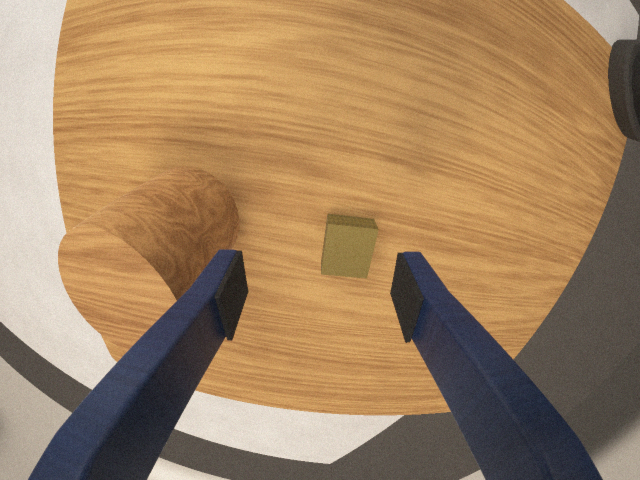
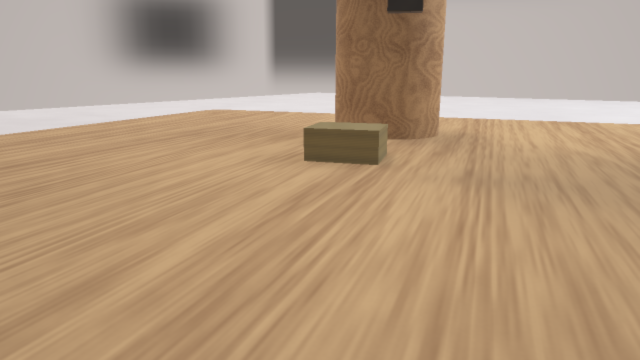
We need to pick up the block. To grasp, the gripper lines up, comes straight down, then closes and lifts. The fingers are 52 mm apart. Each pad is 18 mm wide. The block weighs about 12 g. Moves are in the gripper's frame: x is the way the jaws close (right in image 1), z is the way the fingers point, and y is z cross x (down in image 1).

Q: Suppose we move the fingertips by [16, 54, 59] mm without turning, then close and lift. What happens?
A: The fingers miss it, and close on air.

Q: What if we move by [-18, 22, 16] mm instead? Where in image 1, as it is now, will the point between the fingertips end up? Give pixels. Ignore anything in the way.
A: [279, 292]

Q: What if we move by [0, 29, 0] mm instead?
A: [318, 331]

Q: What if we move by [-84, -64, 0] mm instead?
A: [85, 110]

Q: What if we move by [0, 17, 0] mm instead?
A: [319, 310]
